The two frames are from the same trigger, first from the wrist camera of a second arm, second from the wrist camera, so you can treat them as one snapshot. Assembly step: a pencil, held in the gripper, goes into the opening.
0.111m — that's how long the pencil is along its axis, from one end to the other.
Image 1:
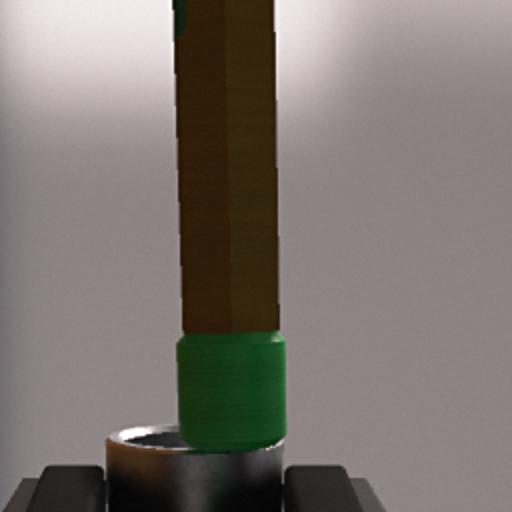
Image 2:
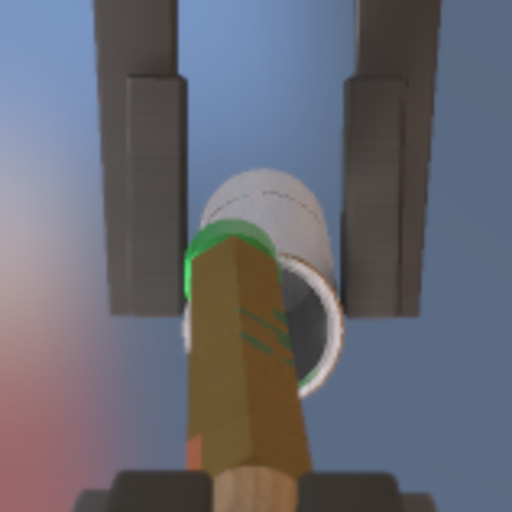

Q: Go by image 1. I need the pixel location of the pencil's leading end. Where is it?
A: (233, 445)

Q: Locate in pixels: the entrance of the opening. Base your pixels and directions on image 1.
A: (194, 436)

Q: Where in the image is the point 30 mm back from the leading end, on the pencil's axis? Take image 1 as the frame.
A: (225, 127)

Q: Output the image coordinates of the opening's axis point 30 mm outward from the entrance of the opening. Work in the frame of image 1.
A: (194, 137)

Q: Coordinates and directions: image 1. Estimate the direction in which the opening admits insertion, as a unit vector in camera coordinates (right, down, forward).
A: [0.00, 0.97, 0.23]

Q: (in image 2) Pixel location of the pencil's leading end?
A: (231, 262)

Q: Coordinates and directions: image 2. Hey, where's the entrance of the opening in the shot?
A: (263, 331)

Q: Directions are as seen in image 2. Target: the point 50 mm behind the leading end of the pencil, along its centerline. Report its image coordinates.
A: (239, 374)

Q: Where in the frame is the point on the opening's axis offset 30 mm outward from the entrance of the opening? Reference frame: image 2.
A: (264, 393)

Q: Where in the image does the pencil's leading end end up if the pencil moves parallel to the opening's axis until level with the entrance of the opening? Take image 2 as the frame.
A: (231, 262)

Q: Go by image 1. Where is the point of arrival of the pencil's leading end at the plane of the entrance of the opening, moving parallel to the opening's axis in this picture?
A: (233, 448)

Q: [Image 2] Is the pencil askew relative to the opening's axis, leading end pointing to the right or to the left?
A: left

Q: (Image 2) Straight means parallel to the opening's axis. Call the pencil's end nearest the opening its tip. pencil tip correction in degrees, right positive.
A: 2

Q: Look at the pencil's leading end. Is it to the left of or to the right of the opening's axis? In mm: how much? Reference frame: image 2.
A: left, 4 mm

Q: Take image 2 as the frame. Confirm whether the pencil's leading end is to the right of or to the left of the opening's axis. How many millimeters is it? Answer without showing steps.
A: left, 4 mm

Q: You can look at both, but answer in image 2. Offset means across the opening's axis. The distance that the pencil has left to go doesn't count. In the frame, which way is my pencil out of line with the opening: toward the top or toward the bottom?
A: top

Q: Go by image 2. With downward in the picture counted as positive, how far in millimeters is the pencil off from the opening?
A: -8 mm

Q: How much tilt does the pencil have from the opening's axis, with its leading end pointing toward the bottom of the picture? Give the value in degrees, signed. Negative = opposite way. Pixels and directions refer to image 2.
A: -1

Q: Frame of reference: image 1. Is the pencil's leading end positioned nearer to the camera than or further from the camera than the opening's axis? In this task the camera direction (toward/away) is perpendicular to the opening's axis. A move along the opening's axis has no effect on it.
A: nearer

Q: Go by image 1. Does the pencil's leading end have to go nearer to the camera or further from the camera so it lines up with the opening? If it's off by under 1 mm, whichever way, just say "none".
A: further
